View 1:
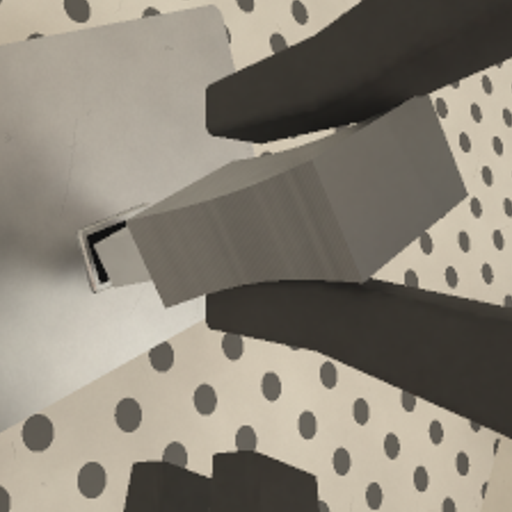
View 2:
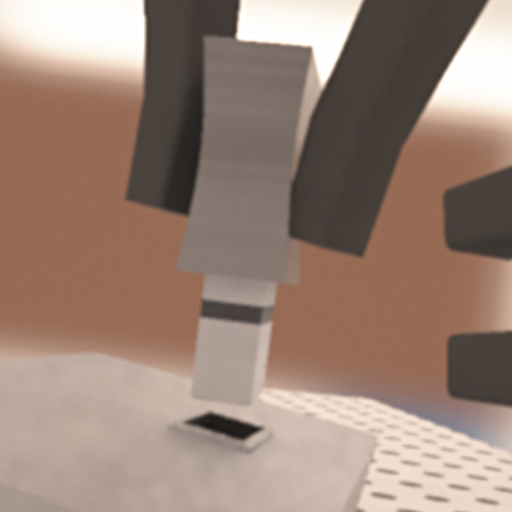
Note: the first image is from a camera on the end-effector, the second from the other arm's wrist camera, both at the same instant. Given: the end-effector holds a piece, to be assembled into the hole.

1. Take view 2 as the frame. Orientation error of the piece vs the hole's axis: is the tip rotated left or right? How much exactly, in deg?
Right, 8°
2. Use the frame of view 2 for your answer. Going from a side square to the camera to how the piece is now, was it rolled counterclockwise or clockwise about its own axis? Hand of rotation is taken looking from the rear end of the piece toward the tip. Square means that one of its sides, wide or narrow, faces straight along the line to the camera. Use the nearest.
Clockwise
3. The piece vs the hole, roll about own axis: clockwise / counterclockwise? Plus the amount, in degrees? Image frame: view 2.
Counterclockwise, 6°
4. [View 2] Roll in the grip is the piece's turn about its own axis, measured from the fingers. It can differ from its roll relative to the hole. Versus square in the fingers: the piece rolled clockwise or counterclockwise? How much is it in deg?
Counterclockwise, 26°
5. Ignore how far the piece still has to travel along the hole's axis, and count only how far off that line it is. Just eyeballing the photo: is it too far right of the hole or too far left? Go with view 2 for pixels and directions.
It's too far left.
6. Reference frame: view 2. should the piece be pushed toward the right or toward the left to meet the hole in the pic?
toward the right
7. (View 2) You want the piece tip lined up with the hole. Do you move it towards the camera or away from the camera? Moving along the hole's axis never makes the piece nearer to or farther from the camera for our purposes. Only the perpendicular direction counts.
Away
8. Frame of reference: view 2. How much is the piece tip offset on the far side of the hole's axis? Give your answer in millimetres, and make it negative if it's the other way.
-3
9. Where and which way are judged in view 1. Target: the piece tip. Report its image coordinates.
[131, 249]
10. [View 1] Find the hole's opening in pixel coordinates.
[124, 246]
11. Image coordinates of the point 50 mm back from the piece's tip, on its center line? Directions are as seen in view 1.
[379, 183]
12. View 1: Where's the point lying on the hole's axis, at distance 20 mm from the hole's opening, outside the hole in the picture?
[201, 240]
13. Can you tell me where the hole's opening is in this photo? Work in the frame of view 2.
[225, 425]
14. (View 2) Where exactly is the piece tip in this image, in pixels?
[228, 396]
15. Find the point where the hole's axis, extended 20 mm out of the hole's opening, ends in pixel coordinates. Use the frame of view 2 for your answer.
[257, 304]
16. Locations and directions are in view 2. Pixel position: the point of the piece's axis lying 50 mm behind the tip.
[267, 79]
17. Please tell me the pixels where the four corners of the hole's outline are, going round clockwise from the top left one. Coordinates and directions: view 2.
[180, 422], [210, 410], [266, 427], [243, 441]
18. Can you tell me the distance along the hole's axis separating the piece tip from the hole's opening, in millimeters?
5 mm
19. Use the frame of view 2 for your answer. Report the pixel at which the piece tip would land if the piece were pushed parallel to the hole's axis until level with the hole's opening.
[220, 427]
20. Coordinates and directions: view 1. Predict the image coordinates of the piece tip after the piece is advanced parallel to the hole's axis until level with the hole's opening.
[113, 250]
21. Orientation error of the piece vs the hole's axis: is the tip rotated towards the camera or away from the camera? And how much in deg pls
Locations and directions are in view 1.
Away, 3°
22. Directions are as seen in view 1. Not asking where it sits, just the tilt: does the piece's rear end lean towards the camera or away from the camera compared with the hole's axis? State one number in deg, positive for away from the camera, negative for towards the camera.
-3
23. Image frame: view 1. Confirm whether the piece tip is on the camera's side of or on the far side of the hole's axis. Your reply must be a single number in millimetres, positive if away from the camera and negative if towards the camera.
-3
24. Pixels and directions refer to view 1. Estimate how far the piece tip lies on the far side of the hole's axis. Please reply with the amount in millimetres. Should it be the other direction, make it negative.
-3
